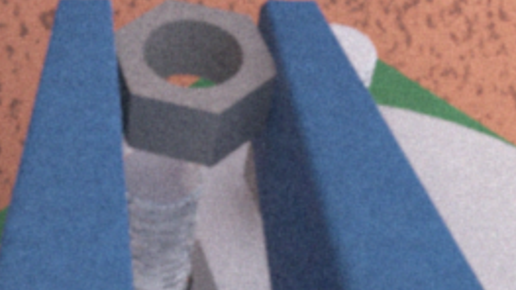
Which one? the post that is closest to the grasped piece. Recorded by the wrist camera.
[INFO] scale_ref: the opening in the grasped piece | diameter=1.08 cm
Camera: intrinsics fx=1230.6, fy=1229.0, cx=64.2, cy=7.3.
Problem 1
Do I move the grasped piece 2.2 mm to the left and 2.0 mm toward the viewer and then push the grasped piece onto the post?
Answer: Yes. It's already straight, so go ahead.

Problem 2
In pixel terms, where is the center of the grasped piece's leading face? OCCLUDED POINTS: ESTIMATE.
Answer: (186, 108)

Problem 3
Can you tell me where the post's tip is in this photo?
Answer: (160, 173)

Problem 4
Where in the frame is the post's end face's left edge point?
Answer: (118, 167)

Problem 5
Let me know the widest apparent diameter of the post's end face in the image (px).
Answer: 84 px

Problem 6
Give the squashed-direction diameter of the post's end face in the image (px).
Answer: 62 px

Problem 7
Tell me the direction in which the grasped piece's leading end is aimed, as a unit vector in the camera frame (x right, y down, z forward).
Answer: [-0.01, 0.76, 0.65]

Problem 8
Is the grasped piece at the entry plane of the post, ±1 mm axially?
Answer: no

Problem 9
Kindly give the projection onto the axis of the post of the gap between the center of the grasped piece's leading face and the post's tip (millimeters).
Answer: 8.9 mm

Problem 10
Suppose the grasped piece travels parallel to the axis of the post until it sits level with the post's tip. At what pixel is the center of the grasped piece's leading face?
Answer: (180, 162)
